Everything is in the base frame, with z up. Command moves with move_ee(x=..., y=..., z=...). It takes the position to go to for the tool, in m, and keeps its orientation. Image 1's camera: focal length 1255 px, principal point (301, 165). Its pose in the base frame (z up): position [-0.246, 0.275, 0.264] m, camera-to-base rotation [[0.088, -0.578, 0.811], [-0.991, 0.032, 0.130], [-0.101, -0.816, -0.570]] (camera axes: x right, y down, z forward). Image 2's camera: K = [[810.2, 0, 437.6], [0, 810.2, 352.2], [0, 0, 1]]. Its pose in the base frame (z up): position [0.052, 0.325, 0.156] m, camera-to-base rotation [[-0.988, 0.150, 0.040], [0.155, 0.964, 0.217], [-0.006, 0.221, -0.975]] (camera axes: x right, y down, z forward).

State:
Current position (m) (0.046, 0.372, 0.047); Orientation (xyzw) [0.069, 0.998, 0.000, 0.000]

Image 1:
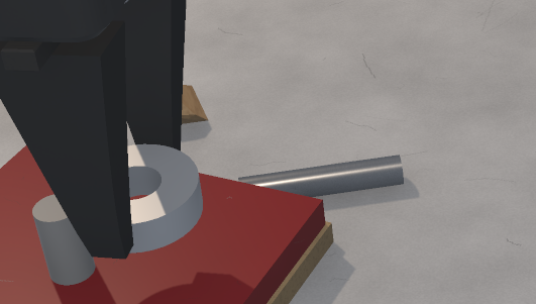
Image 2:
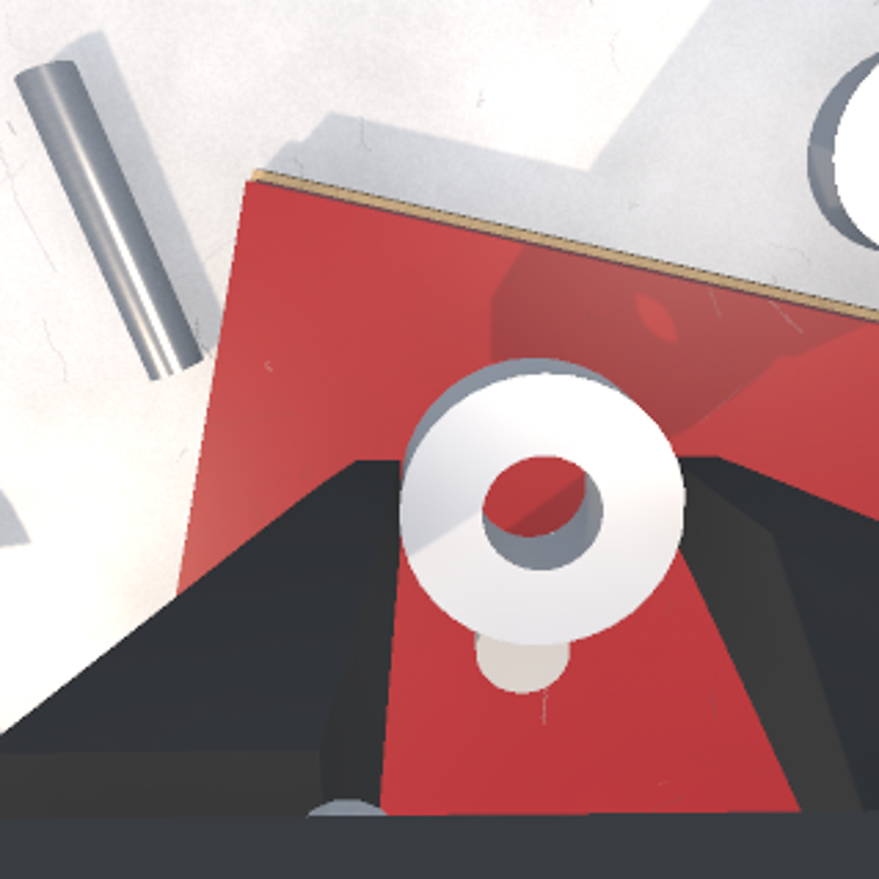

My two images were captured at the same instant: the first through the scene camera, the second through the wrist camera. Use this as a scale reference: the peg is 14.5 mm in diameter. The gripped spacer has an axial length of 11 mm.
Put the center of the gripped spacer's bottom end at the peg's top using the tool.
move_ee(x=0.051, y=0.399, z=0.046)

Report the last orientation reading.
[0.069, 0.998, 0.000, 0.000]
